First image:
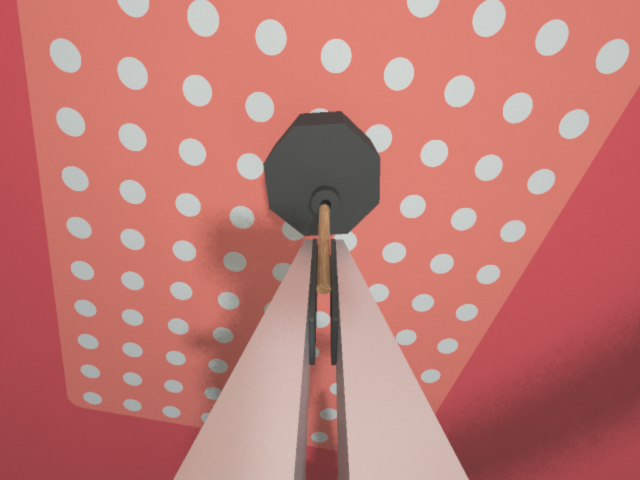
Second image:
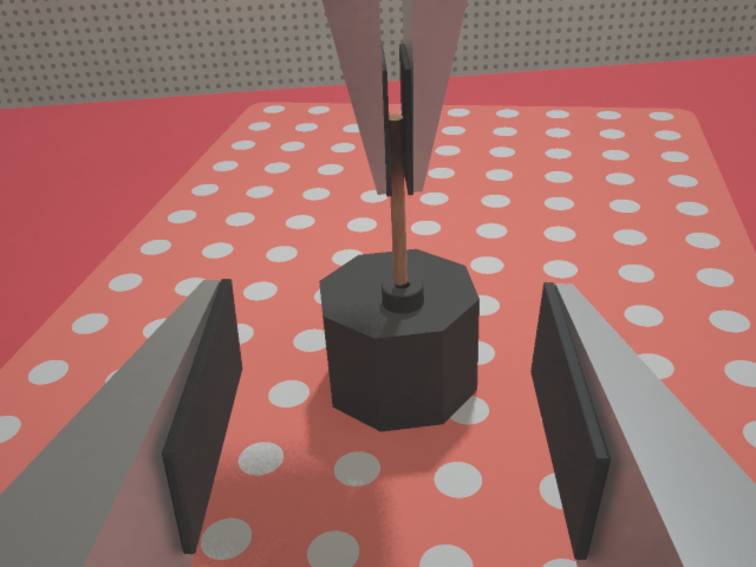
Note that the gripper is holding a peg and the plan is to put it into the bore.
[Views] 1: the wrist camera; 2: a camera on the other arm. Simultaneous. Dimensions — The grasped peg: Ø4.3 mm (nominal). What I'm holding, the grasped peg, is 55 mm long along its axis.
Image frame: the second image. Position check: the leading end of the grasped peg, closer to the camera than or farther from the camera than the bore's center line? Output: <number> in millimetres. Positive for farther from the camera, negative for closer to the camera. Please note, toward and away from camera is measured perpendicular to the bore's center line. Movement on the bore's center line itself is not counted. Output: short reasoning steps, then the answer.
The second image: tip at (400, 281), bore at (402, 284)
The first image: tip at (324, 208), bore at (325, 204)
Let g be the gap along the axis, d the offset away from the second image's camera, and s the offset to the right in the second image
s ≈ -0.5 mm
In the second image it looks 1.1 mm out along the axis: 0.84 g + 0.54 d = 1.1
In the first image it looks 1.7 mm out along the axis: 0.37 g - 0.93 d + 0.06 s = 1.7
Solving: g = 2.0 mm, d = -1.1 mm
Answer: -1.1
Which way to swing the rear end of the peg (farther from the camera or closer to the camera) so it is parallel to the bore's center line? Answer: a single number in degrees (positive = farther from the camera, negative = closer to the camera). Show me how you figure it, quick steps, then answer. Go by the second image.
Tip at (400, 281)
50 mm back along its center line: (395, 133)
If it were straight, that would be at (394, 129)
The difference has a component of 3.6 px closer to the camera
At about 1.34 px/mm, that's 3.6 / 1.34 = 2.7 mm
Its rear end leans asin(2.7 / 50) = 3° that way, so its tip points farther from the camera
Answer: 3
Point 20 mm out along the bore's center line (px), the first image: (325, 224)
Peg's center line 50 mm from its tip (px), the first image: (323, 279)
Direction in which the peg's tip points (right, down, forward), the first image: [0.01, -0.51, 0.86]
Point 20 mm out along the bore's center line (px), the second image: (400, 228)
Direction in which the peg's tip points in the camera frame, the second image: [0.05, 0.81, 0.58]
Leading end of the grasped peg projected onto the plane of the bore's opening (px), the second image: (400, 286)
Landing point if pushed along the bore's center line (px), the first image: (324, 207)
